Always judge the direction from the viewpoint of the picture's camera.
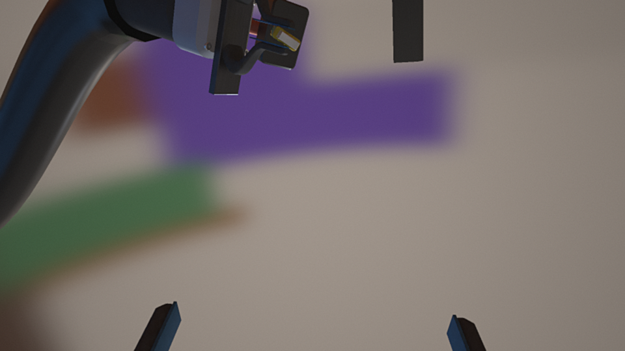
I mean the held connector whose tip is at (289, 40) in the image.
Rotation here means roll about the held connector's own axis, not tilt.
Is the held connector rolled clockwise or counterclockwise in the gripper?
Clockwise

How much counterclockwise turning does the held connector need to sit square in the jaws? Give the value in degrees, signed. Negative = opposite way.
19
